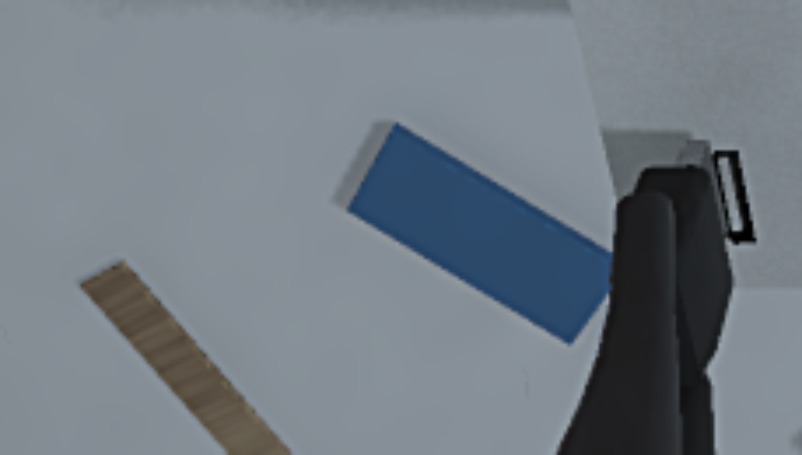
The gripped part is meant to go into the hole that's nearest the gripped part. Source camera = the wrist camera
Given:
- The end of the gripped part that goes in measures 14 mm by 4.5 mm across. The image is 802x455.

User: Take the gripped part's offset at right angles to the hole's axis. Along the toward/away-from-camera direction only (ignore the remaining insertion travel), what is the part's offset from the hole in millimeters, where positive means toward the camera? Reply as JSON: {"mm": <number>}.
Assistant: {"mm": 2}

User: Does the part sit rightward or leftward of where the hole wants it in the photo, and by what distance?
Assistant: Leftward, 4 mm

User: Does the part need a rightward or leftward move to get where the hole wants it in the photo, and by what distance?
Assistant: Rightward, 4 mm
